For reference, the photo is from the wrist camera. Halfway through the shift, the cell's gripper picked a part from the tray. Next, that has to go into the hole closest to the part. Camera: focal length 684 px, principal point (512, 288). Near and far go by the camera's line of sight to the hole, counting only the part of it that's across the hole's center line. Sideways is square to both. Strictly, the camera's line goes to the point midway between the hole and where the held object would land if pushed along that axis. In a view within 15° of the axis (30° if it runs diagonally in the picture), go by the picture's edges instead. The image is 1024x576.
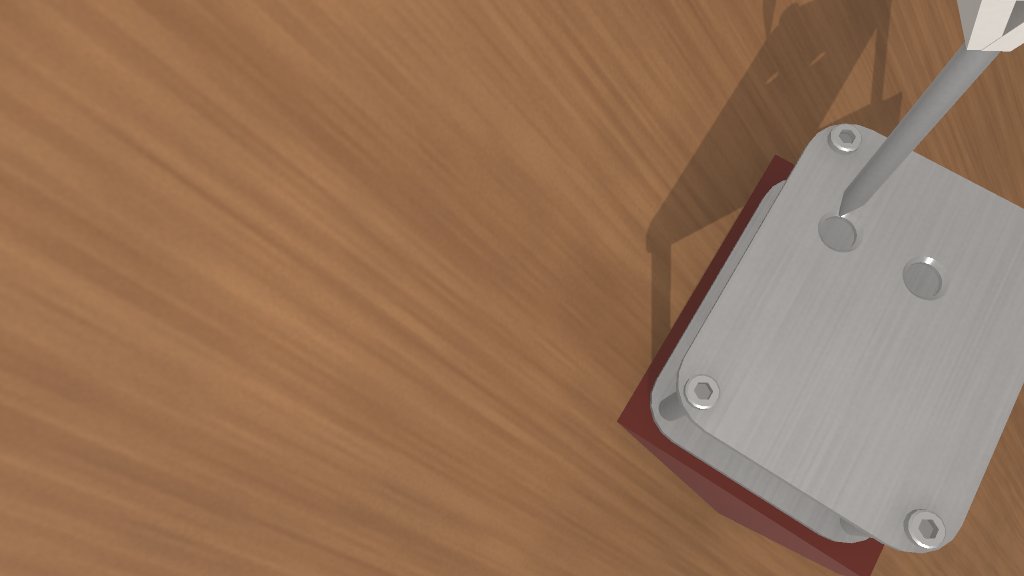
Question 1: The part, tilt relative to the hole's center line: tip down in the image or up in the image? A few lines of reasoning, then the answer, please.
Tip at (839, 215)
30 mm back along its center line: (930, 108)
If it were straight, that would be at (935, 132)
The difference has a component of 22.6 px up in the image
At about 7.15 px/mm, that's 22.6 / 7.15 = 3.2 mm
Its tail end leans asin(3.2 / 30) = 6° that way, so its tip points down in the image
Answer: Down
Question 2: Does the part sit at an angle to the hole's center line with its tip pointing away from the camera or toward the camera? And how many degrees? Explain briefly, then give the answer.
If it were straight, the part would be seen about 34° from end-on
It's seen about 39° from end-on
Its tail end leans 39 - 34 = 5° away from the camera, so its tip points toward the camera
Answer: Toward, 5°
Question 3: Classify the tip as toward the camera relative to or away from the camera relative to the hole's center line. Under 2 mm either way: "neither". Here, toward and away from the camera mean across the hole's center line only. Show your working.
Tip at (839, 215), hole at (840, 231)
Gap along the axis ≈ 5.5 mm
Pushed straight in, it lands at (826, 226)
Its miss has a component of 6.2 px toward the camera
Scale that way ≈ 4.72 px/mm
Offset = 6.2 / 4.72 = 1.3 mm
Answer: neither
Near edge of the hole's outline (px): (827, 241)
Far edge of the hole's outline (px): (853, 220)
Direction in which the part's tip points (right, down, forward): [0.00, 0.42, 0.91]
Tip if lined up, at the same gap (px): (854, 220)
